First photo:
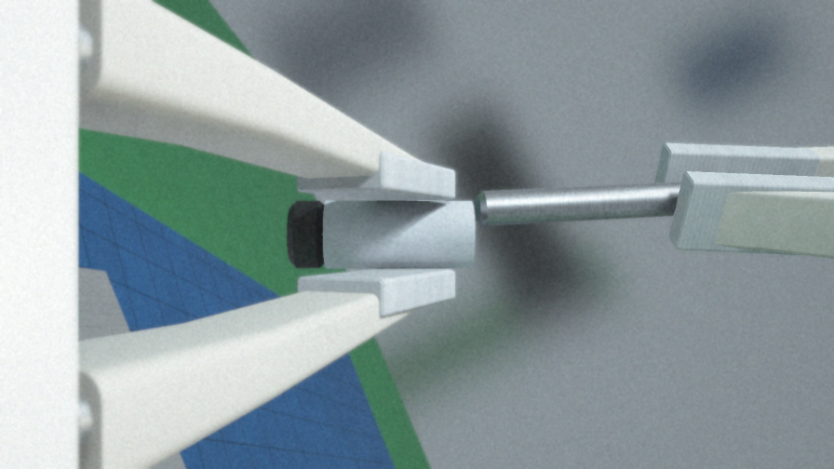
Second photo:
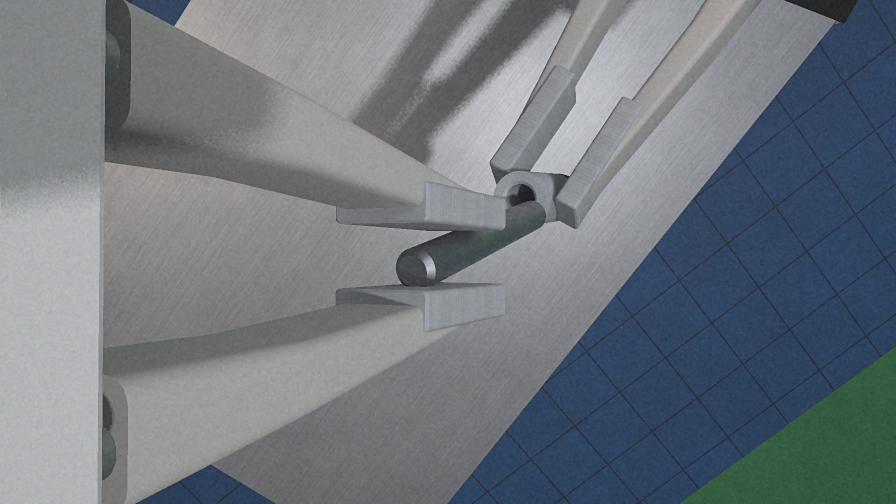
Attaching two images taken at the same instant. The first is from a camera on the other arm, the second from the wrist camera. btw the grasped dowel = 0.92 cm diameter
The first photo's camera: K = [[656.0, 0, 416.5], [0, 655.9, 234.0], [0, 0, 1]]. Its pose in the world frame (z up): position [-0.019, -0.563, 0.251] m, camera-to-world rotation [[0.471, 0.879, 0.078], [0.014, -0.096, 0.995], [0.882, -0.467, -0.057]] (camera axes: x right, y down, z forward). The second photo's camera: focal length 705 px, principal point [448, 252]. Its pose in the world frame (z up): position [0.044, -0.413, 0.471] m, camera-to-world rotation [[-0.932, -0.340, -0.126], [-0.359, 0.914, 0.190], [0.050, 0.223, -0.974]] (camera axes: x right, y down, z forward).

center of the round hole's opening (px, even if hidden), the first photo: [471, 234]
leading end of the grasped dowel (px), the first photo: [478, 208]
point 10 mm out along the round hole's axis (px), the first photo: [509, 234]
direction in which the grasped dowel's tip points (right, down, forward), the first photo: [-0.99, 0.05, -0.13]
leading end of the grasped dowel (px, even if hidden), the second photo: [532, 215]
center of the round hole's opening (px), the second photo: [519, 198]
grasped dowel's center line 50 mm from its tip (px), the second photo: [471, 243]
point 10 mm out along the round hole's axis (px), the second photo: [508, 199]
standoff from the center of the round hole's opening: 2.1 mm
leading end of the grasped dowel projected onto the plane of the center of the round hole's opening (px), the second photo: [534, 214]
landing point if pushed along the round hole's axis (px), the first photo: [470, 208]
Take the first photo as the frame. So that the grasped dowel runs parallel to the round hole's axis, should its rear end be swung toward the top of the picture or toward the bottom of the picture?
down
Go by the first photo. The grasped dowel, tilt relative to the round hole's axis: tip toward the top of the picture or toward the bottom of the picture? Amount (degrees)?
down, 2.9°
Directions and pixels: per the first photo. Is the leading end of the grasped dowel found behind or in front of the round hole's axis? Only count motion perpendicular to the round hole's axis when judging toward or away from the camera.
behind
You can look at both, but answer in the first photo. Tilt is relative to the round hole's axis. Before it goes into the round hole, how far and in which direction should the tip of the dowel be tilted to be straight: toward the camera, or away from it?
5.4° away from the camera
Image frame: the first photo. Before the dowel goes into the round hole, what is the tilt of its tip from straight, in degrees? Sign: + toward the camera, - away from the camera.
+5.4°
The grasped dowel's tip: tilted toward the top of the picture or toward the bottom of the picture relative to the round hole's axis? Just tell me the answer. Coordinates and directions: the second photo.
up
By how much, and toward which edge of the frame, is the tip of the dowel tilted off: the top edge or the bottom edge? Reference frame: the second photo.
6.1° toward the top edge
